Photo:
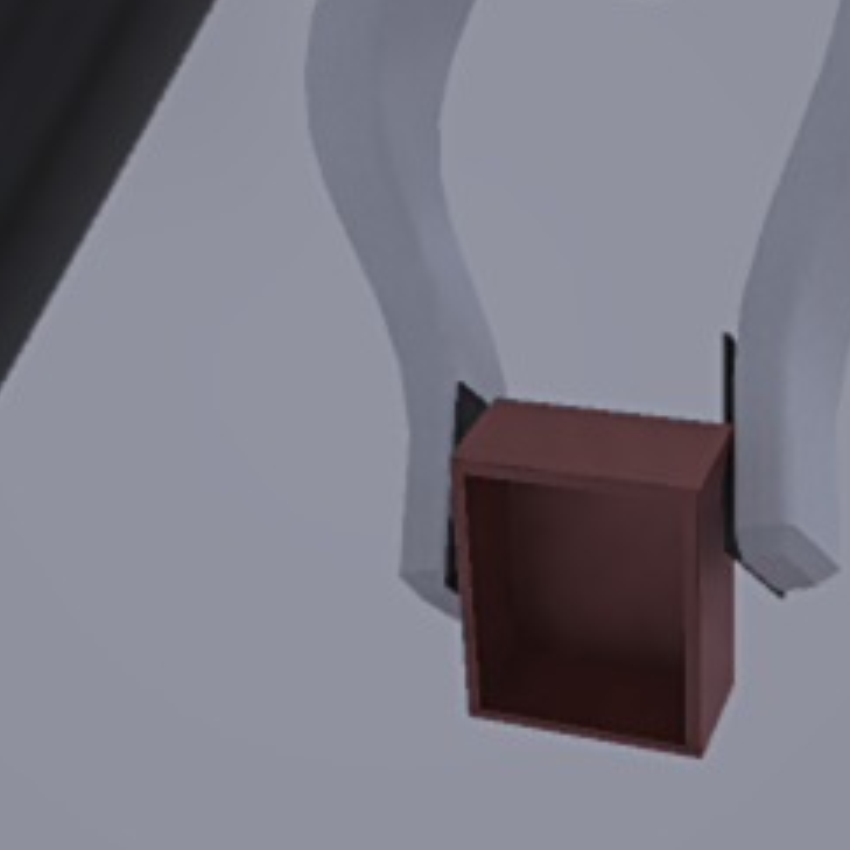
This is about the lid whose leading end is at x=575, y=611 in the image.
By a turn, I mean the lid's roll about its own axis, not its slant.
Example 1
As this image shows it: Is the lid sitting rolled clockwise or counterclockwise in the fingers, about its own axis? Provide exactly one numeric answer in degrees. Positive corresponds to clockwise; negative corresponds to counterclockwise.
17
